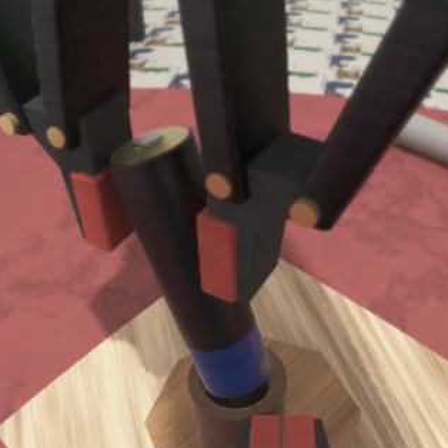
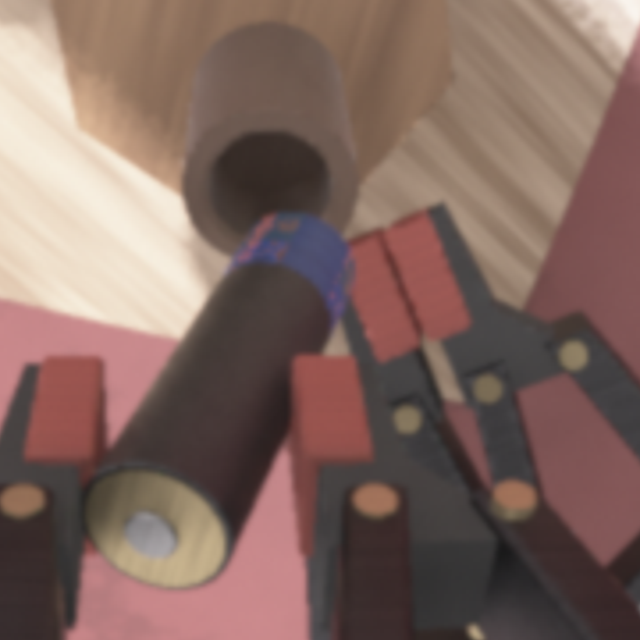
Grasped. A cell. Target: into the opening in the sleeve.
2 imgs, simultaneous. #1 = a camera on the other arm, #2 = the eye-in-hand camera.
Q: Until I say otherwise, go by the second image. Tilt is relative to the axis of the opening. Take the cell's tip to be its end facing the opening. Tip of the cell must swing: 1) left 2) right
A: 1
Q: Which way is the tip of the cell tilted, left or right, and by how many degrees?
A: Right, 16 degrees
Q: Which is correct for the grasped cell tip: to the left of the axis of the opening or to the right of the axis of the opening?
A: Right
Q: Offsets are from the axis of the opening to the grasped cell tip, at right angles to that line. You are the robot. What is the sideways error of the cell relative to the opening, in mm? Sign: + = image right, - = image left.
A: +4.0 mm
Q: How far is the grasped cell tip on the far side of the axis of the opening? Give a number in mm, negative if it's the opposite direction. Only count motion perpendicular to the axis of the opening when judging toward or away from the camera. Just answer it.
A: 6.6
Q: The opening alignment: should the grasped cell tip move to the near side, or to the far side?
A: Near side
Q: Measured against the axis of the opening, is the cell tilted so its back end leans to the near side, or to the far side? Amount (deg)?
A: Near side, 3°
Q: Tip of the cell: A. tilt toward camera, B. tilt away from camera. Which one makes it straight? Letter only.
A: A
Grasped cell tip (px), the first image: [236, 372]
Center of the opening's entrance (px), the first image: [236, 377]
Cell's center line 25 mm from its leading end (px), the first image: [207, 299]
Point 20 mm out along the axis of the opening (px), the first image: [232, 332]
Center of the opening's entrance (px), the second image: [270, 190]
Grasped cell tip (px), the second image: [298, 265]
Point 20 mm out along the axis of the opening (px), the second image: [271, 251]
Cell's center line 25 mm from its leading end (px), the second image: [253, 348]
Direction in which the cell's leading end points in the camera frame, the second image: [0.31, -0.44, 0.84]
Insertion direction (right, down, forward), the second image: [0.04, -0.49, 0.87]
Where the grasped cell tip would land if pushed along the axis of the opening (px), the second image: [296, 226]
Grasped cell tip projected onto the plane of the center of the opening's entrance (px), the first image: [239, 399]
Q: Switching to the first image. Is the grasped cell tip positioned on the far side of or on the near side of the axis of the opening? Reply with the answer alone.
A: Near side
